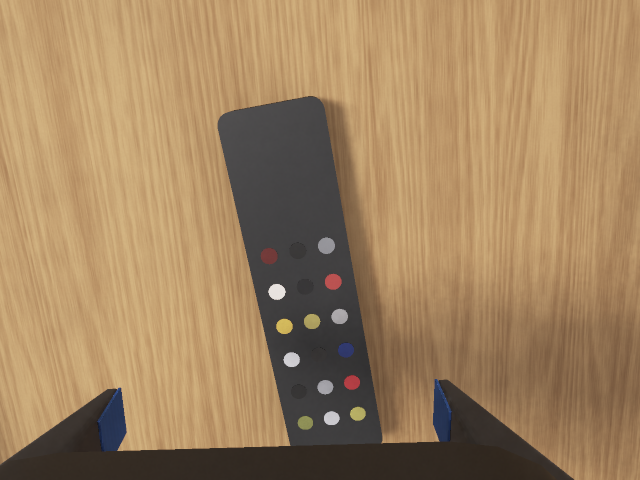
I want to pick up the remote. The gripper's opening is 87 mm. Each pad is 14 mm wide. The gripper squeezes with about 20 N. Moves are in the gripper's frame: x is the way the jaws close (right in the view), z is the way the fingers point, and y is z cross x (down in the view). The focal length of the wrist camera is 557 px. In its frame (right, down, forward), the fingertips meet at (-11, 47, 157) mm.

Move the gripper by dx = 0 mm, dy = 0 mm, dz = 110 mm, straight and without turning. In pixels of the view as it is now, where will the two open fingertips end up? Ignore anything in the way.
(198, 278) and (382, 274)

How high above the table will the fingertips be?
-12 mm

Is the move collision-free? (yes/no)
no
